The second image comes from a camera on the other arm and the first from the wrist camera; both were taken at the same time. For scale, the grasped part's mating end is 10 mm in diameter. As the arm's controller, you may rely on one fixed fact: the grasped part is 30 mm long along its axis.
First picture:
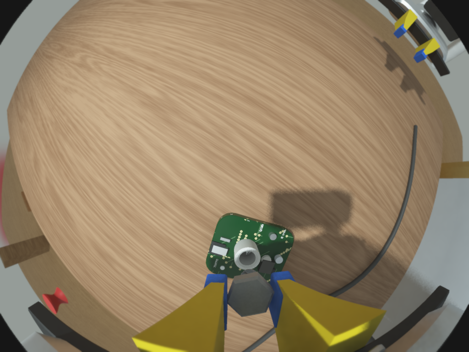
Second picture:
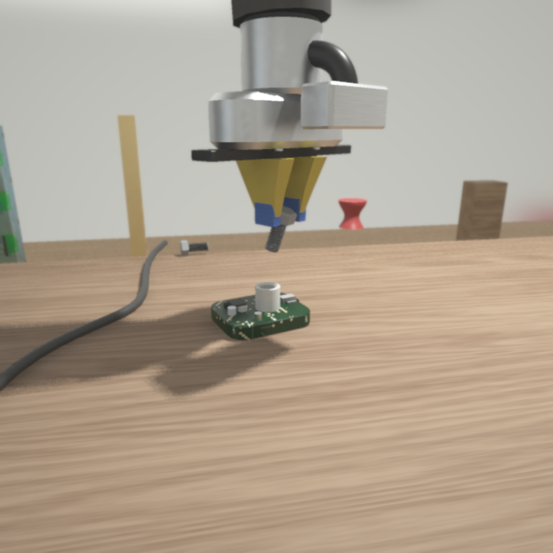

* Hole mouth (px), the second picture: (267, 285)
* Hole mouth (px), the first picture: (247, 259)
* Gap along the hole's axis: 26.6 mm
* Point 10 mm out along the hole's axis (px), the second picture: (267, 272)
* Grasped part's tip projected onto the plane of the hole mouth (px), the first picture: (245, 255)
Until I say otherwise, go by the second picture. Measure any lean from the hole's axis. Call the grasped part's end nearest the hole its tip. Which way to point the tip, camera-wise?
Toward the camera.
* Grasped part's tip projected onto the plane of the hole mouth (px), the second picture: (271, 286)
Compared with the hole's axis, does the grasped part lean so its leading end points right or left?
Left
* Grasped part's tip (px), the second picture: (271, 249)
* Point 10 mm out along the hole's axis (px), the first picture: (249, 266)
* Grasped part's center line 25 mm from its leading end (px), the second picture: (282, 216)
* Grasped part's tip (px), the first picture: (249, 277)
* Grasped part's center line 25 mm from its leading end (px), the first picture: (249, 293)
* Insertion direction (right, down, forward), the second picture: [0.00, 0.95, 0.31]
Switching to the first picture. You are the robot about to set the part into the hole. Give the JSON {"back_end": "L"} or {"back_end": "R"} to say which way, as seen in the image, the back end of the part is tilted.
{"back_end": "L"}
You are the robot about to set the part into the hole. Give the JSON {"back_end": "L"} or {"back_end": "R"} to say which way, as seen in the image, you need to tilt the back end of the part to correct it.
{"back_end": "R"}
